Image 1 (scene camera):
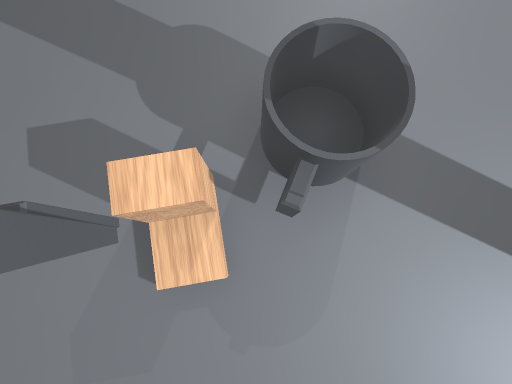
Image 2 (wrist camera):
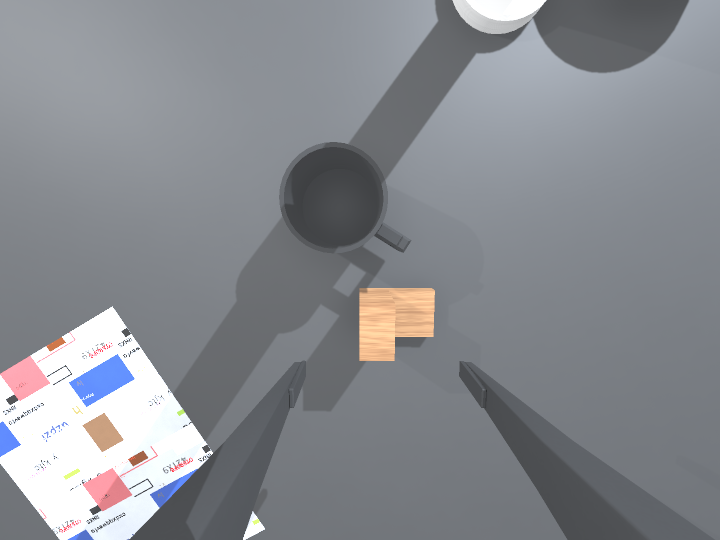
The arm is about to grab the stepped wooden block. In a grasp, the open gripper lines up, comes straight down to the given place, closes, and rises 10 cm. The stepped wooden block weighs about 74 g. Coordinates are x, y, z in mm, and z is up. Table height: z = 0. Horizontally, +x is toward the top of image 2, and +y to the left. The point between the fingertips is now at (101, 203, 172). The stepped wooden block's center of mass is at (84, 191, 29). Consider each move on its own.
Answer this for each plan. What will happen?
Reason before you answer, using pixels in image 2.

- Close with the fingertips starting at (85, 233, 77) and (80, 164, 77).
Open fingertips: (335, 333) and (423, 339)
Their height above the table: 77 mm
Way in: clear.
Between the pads: nothing. They close 6 mm short of it.
Answer: The fingers miss it, and close on air.

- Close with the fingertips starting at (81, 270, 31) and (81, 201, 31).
Open fingertips: (299, 321) and (373, 321)
Their height above the table: 31 mm
Way in: a finger hits the stepped wooden block at (377, 332).
Answer: A finger hits the stepped wooden block on the way in.

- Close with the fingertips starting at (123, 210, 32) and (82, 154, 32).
Open fingertips: (364, 277) and (424, 321)
Their height above the table: 32 mm
Way in: clear.
The fingers overlap it by 39 mm from their tips.
They only catch its edge, so the first finger pushes it aside.
Answer: A finger catches its edge, and pushes it aside.

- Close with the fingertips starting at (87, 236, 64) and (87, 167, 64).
Open fingertips: (332, 325) and (416, 325)
Their height above the table: 64 mm
Way in: clear.
The fingers overlap it by 7 mm from their tips.
Width at the pads: 27 mm
Once gripped, the pads press on it head-on.
Weight: about 74 g
Center of mass: (383, 317), 10 mm horizontally from the middle of where it's gripped
The pads can hold that.
Answer: It's held firmly, and lifts cleanly.

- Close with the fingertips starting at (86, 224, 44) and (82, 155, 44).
Open fingertips: (347, 319) and (425, 324)
Their height above the table: 44 mm
Way in: clear.
The fingers overlap it by 27 mm from their tips.
Width at the pads: 28 mm
Once gripped, the pads press on it head-on.
Weight: about 74 g
Center of mass: (383, 317), 9 mm horizontally from the middle of where it's gripped
The pads can hold that.
Answer: It's held firmly, and lifts cleanly.
